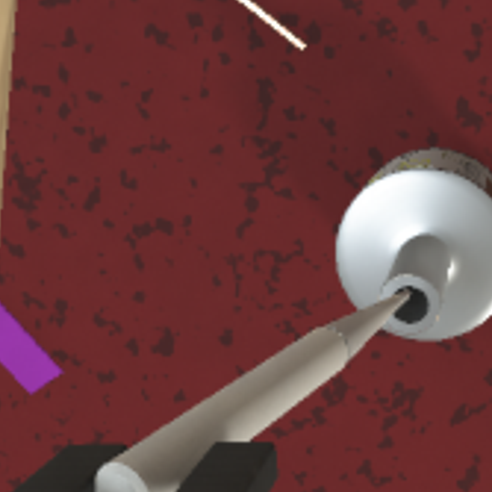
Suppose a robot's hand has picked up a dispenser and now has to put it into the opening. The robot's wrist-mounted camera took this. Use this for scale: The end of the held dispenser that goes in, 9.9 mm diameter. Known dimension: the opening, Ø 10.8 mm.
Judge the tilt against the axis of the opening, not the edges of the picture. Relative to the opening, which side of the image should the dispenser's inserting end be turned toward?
Left
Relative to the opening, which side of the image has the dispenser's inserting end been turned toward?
Right
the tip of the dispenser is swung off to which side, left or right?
right
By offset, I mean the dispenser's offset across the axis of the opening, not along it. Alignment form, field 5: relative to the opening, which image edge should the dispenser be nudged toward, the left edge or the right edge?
Right edge
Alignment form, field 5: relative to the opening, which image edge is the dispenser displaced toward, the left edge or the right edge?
Left edge
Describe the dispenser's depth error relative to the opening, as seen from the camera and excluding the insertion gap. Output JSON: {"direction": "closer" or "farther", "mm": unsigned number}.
{"direction": "closer", "mm": 4}
